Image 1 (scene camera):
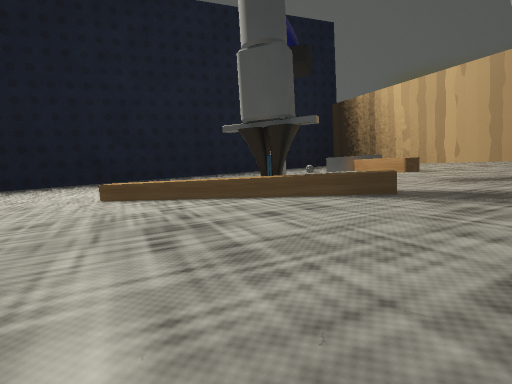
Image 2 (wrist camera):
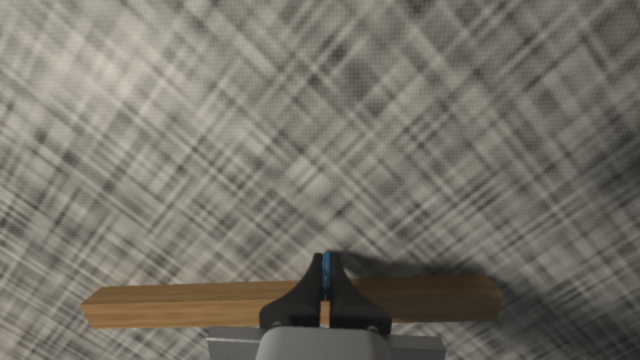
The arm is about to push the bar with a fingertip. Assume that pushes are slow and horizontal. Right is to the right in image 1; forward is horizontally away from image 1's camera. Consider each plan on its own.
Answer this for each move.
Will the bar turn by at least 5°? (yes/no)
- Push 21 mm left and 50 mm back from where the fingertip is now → yes
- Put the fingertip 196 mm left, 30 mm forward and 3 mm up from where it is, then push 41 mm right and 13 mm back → no
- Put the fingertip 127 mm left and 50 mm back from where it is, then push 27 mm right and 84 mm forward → yes
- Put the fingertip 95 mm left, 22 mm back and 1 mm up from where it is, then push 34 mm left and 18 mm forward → no
